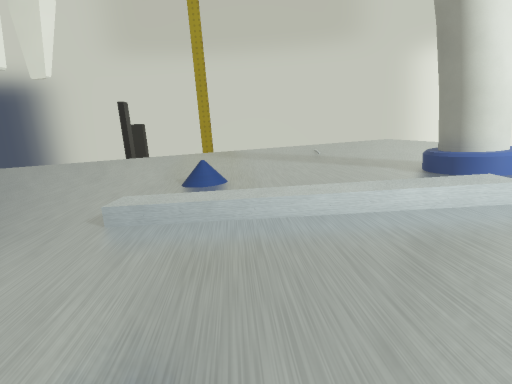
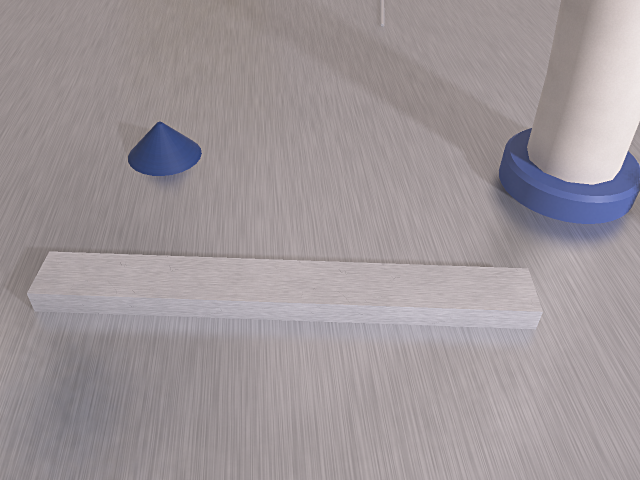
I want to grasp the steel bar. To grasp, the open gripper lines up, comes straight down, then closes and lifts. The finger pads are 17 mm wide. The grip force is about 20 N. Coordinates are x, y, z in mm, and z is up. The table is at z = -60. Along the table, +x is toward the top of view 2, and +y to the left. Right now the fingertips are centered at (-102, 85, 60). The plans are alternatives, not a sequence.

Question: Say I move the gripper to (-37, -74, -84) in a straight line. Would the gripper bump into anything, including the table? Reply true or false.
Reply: true

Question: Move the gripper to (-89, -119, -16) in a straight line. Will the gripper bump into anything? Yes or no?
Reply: No

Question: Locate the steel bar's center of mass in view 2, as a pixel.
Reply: (287, 289)

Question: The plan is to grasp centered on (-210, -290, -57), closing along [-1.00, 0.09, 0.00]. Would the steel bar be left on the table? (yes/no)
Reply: yes

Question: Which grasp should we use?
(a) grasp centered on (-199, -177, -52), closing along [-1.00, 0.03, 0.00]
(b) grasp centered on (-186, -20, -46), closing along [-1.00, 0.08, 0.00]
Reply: (a)

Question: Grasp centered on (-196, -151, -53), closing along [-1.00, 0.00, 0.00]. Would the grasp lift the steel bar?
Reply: Yes.

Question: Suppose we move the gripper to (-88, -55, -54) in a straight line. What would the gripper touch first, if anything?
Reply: The cone
